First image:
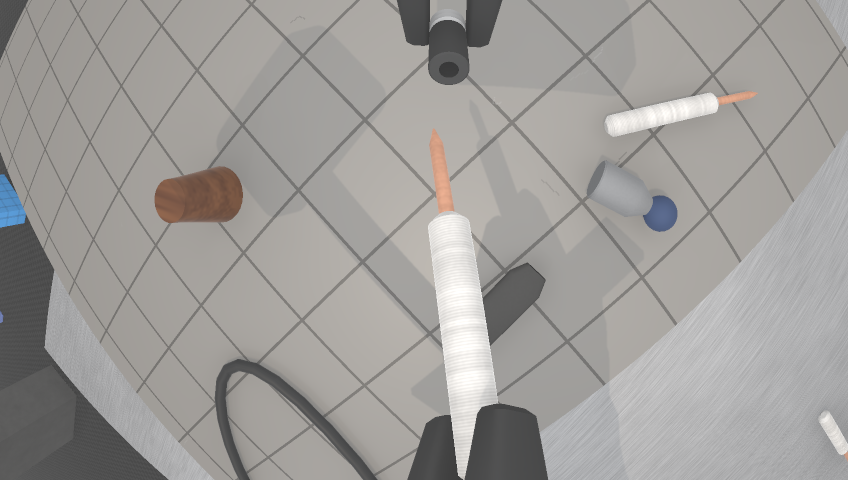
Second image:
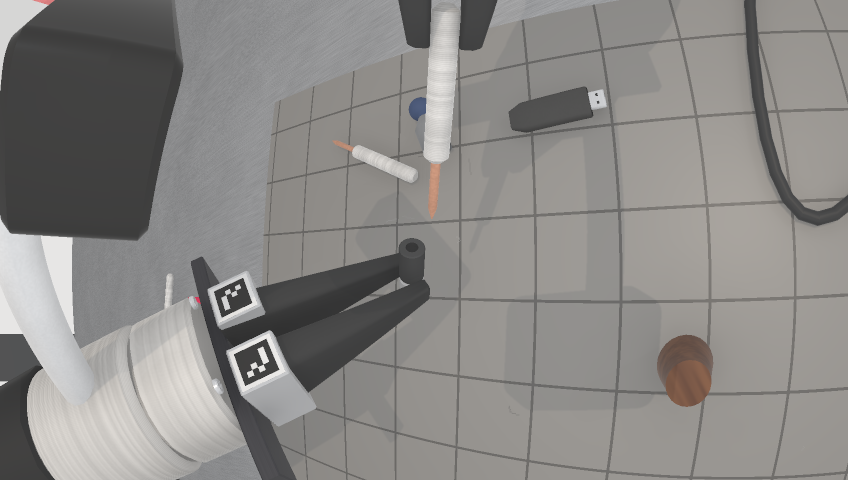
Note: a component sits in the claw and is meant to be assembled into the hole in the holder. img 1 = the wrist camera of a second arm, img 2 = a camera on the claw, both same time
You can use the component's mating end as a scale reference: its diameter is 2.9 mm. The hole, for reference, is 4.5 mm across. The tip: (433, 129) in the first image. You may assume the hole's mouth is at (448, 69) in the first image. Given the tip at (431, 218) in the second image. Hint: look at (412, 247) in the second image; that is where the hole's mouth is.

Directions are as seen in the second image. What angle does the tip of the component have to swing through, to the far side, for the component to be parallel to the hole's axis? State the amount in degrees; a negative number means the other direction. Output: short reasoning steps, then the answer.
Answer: If it were straight, the component would be seen about 44° from end-on
It's seen about 54° from end-on
Its rear end leans 54 - 44 = 10° to the far side, so its tip points to the near side
=> 10
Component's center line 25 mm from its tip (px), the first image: (450, 234)
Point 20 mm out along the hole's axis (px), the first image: (450, 128)
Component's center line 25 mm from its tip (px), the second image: (436, 149)
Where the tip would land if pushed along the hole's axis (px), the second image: (429, 247)
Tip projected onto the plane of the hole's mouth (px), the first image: (434, 88)
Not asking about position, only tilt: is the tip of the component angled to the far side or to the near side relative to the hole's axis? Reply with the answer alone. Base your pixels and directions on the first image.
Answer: Near side
